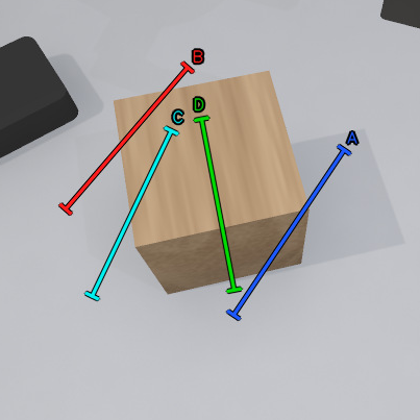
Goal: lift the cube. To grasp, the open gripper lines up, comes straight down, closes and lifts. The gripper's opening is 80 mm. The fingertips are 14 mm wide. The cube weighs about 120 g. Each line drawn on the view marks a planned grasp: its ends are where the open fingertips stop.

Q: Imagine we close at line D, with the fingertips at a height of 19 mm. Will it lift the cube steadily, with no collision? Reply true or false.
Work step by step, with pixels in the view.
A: Open fingertips: (201, 119) and (234, 290)
Way in: clear.
The fingers overlap it by 39 mm from their tips.
Width at the pads: 58 mm
Once gripped, the pads press on it head-on.
Weight: about 120 g
Center of mass: (215, 189), 1 mm horizontally from the middle of where it's gripped
The pads can hold that.
Answer: true
